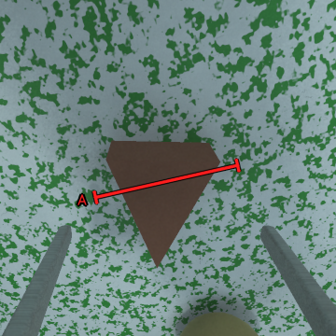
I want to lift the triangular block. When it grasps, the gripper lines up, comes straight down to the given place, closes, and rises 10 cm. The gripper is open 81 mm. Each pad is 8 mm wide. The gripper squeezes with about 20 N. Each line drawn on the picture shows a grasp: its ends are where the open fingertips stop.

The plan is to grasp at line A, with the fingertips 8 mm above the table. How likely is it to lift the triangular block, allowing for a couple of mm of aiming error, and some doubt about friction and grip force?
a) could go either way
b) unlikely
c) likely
c
